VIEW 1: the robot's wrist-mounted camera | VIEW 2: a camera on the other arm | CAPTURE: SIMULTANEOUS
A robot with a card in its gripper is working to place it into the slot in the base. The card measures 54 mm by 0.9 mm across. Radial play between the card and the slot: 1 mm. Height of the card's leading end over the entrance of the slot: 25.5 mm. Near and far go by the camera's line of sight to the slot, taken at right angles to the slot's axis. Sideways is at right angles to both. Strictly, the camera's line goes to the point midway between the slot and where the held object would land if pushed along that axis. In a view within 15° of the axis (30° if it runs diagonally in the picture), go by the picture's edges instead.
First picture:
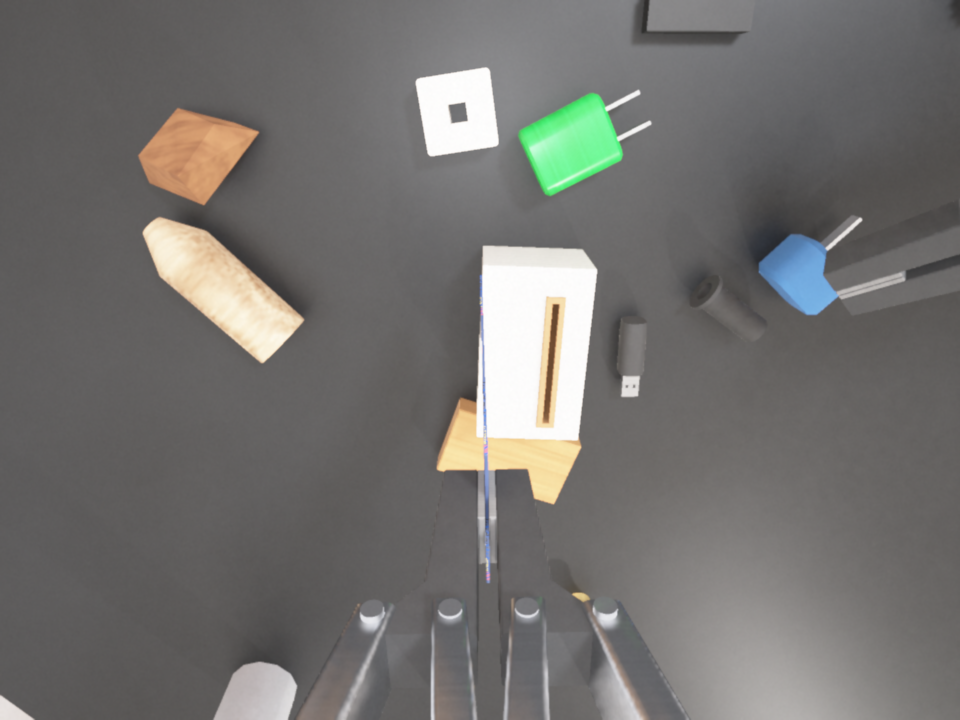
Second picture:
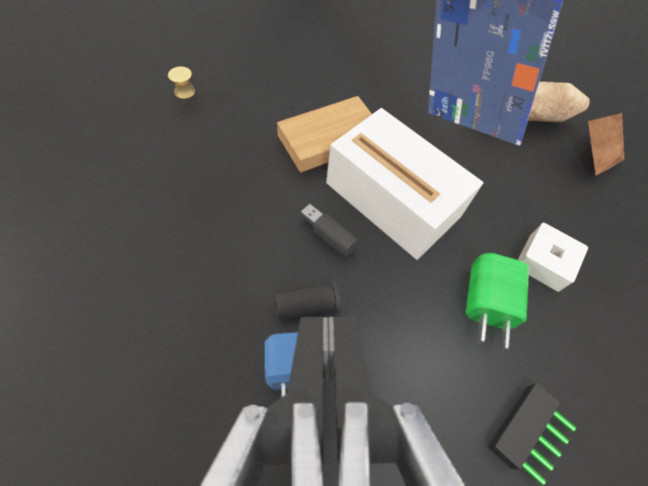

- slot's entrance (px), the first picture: (550, 366)
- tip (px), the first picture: (482, 337)
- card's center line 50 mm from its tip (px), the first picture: (484, 430)
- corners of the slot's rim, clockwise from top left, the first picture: (552, 304), (559, 304), (548, 423), (542, 423)
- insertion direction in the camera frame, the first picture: [0.00, -0.39, 0.92]
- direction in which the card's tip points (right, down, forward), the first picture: [-0.01, -0.61, 0.79]
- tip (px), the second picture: (471, 128)
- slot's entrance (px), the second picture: (394, 165)
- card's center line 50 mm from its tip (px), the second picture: (487, 34)
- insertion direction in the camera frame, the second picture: [-0.06, 0.48, 0.87]
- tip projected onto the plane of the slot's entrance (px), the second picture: (455, 159)
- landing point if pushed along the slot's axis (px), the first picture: (482, 316)
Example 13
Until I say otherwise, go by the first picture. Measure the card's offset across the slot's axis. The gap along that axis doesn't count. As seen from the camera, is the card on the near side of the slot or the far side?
near
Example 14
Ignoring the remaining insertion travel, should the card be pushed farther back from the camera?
Yes.
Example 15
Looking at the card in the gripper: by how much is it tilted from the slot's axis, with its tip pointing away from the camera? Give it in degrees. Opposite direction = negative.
-15
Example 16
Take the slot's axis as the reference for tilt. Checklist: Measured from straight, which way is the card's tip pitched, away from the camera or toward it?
The tip is pitched 15° toward the camera.
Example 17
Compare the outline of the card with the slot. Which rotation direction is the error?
Counterclockwise
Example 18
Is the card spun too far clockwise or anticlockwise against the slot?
anticlockwise
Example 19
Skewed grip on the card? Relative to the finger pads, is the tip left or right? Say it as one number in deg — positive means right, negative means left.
0
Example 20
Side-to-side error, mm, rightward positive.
-25.4 mm
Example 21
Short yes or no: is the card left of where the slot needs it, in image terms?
Yes
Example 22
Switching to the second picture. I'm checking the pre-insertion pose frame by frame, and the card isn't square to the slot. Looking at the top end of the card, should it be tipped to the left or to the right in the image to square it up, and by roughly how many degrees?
To the right, about 14°
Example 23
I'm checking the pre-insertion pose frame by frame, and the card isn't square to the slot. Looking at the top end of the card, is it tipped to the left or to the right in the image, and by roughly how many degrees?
To the left, about 14°
